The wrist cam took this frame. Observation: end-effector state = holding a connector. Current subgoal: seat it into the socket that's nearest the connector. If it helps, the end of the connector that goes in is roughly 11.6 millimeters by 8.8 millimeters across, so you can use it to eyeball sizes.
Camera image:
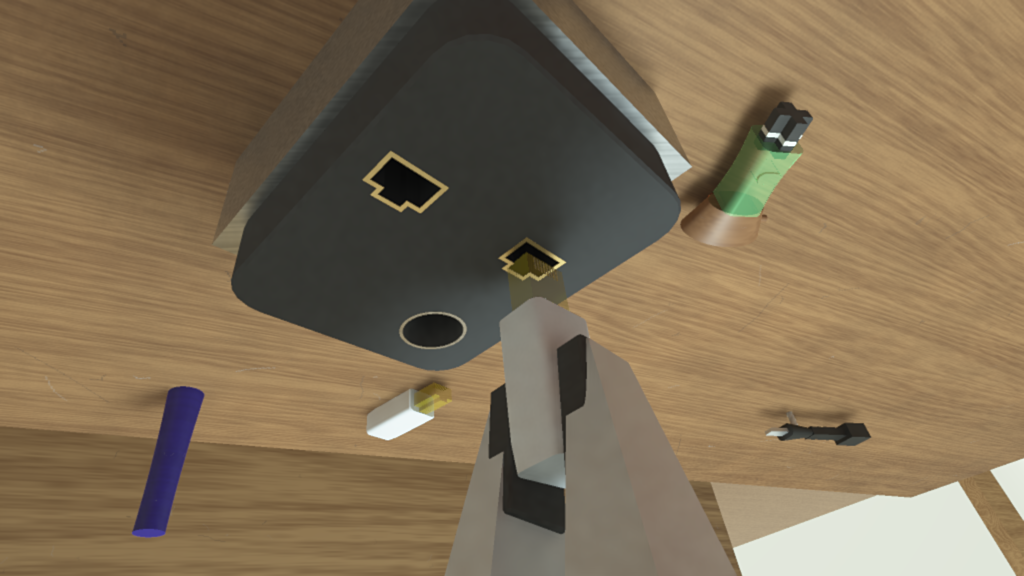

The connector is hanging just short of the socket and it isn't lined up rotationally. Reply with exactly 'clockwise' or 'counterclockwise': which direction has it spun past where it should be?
counterclockwise
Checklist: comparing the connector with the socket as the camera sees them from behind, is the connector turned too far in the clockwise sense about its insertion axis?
No
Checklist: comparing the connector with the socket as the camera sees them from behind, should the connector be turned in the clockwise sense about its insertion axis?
Yes
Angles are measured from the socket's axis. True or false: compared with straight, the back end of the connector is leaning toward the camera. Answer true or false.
true
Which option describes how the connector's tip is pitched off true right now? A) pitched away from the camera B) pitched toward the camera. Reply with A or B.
A
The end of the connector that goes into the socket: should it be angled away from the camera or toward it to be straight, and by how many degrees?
Toward the camera, 2°
